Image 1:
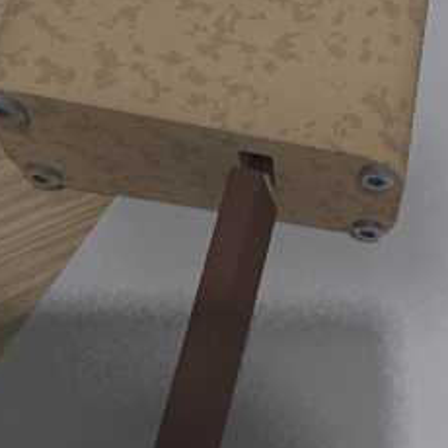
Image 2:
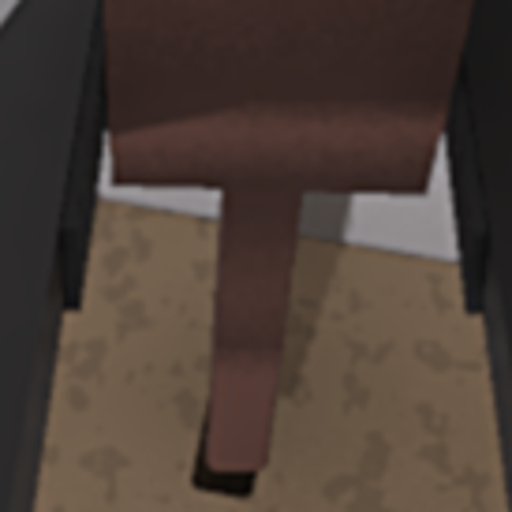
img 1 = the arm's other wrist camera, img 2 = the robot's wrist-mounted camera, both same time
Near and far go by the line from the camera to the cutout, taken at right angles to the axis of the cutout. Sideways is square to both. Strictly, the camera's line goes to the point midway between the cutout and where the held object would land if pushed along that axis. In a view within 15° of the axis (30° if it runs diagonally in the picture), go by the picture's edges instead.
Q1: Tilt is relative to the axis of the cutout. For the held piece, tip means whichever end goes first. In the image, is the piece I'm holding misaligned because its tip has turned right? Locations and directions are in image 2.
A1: No

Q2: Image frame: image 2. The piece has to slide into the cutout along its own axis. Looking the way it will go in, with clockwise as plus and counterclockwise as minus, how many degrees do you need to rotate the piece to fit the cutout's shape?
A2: +10°

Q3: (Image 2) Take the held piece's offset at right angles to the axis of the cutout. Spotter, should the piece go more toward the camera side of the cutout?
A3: Yes

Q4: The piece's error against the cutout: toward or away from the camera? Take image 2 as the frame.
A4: Away

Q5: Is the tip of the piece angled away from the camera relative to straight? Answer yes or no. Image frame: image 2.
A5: yes
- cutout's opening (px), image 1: (257, 174)
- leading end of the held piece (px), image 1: (255, 189)
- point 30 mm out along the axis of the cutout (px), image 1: (228, 320)
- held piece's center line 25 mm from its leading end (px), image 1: (224, 308)
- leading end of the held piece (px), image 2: (239, 388)
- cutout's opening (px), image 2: (237, 411)
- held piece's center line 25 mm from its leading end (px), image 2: (250, 273)
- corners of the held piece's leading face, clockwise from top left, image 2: (212, 309), (269, 310), (268, 472), (207, 471)
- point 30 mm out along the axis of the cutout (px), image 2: (237, 264)
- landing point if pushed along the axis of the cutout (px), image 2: (239, 400)
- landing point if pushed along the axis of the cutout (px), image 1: (257, 177)
